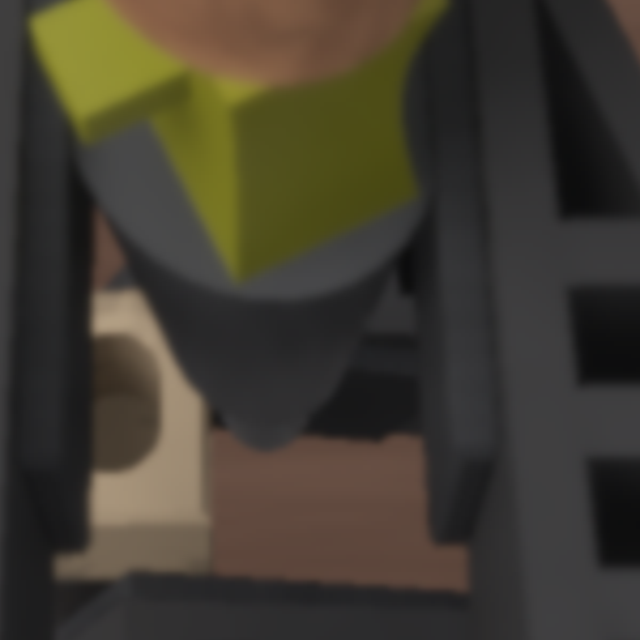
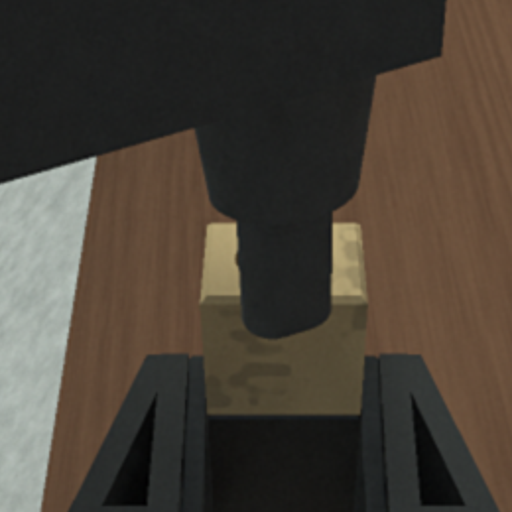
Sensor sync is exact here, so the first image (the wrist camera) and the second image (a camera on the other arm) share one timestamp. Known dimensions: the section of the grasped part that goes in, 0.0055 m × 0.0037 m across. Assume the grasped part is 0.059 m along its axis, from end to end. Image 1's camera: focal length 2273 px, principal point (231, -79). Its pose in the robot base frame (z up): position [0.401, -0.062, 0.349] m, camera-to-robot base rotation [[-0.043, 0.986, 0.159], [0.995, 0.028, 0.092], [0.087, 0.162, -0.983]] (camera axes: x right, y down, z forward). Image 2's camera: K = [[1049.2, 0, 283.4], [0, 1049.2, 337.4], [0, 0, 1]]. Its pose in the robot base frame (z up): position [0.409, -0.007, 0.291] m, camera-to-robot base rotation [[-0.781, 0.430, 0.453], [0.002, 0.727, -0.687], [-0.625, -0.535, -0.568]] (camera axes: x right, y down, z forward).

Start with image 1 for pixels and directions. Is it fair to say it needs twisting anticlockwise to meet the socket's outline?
No
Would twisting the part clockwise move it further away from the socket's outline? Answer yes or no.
No
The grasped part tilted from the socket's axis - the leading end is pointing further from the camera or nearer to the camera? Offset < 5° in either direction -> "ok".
ok
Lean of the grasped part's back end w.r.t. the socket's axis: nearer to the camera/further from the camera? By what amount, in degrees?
1° nearer
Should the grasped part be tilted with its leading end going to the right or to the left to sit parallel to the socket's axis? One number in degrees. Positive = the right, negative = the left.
-1
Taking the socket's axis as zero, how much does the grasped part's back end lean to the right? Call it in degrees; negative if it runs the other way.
-1
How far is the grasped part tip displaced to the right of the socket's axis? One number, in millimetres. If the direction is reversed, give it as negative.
6.3
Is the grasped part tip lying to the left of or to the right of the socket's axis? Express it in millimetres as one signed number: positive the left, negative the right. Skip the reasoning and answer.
-6.3
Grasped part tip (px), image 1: (256, 392)
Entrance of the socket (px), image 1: (110, 401)
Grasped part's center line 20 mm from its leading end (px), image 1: (252, 227)
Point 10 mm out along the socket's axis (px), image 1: (99, 324)
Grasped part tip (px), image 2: (287, 315)
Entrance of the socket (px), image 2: (283, 257)
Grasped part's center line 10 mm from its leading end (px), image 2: (283, 170)
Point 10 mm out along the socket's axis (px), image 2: (283, 119)
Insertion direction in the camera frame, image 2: [0.00, 0.75, 0.66]
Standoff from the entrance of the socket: 0.4 mm
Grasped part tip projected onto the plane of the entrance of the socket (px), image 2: (286, 321)
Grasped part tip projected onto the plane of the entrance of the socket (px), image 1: (256, 395)
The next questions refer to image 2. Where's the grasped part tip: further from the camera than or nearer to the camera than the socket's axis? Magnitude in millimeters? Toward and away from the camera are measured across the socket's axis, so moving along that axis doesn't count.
6.3 mm nearer
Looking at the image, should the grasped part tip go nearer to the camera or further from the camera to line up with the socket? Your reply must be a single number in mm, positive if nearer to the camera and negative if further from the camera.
-6.3
